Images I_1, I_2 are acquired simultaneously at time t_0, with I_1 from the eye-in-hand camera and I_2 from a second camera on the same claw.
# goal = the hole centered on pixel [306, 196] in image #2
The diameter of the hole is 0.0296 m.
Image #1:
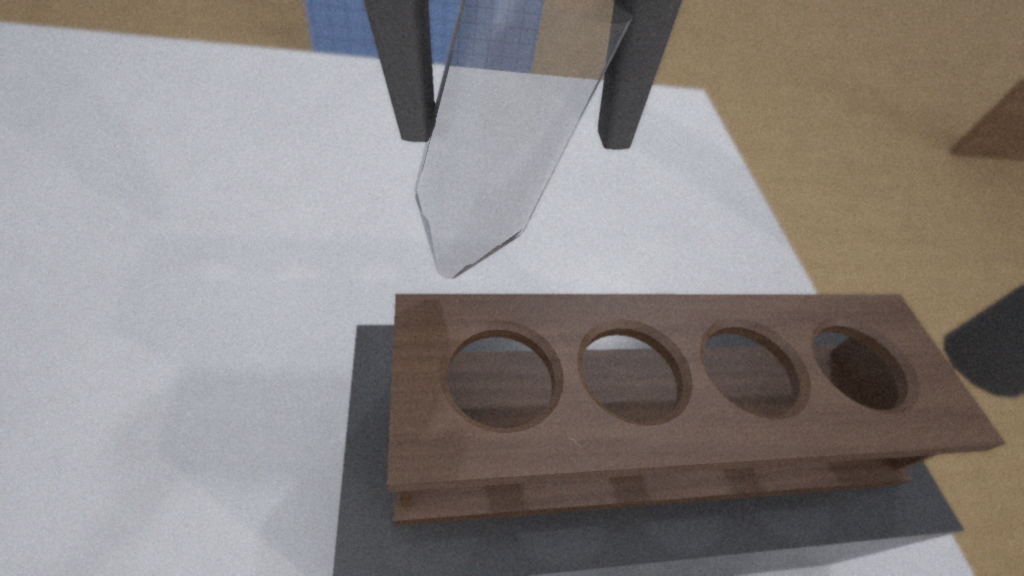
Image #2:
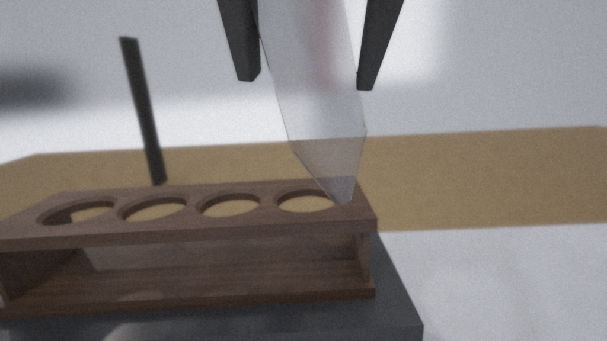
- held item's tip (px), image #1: (448, 269)
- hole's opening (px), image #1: (502, 372)
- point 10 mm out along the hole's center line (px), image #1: (507, 353)
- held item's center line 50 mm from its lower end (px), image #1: (505, 117)
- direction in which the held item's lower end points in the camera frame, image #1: [-0.33, 0.61, 0.72]
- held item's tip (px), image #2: (342, 200)
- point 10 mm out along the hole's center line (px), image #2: (305, 178)
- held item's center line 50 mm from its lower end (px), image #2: (312, 72)
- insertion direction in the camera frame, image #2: [0.05, 0.95, 0.32]
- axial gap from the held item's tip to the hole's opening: 9.8 mm
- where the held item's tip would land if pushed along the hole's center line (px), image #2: (342, 221)
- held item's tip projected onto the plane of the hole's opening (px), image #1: (446, 289)
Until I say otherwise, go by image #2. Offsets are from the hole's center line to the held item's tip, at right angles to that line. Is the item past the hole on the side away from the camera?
No
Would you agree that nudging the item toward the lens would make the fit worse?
Yes
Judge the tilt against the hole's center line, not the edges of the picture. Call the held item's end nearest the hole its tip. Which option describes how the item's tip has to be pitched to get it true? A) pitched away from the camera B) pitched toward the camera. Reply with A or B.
B
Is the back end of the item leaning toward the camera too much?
Yes
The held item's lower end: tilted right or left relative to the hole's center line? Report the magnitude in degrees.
right, 11°
